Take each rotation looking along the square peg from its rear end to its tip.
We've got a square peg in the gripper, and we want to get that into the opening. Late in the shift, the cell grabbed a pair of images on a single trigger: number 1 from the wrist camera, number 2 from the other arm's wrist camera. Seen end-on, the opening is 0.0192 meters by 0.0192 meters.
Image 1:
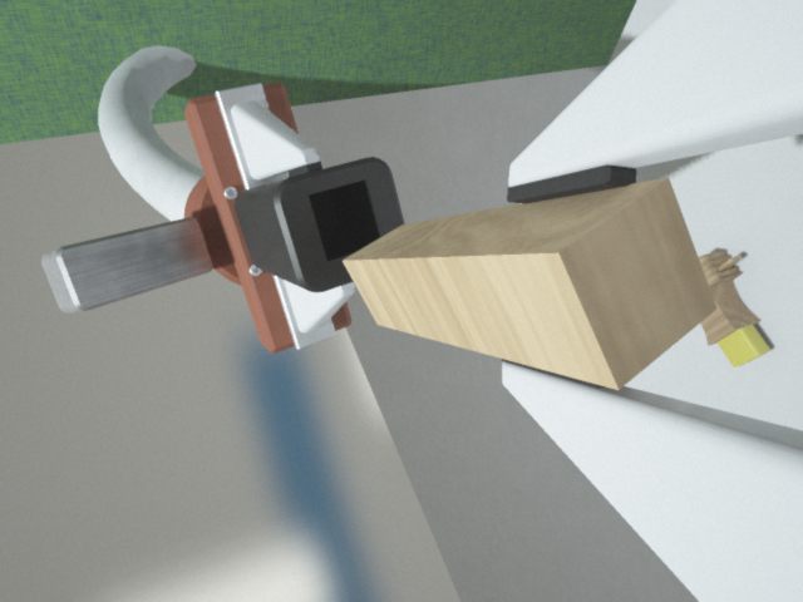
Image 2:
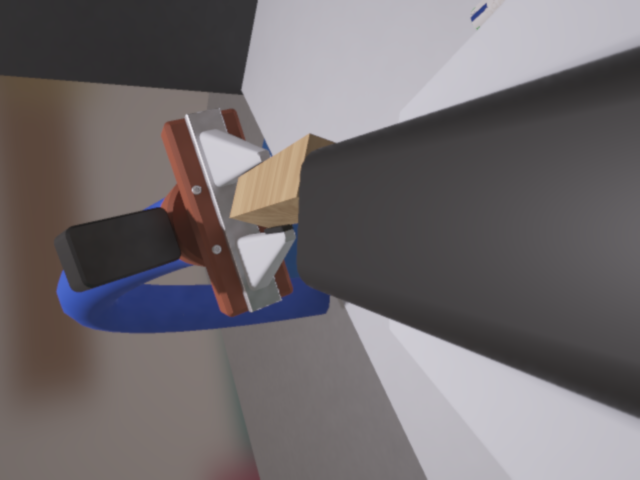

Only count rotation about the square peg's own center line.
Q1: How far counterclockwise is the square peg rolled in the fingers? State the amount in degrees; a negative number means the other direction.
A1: 31
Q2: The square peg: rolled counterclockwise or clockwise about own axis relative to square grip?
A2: Counterclockwise
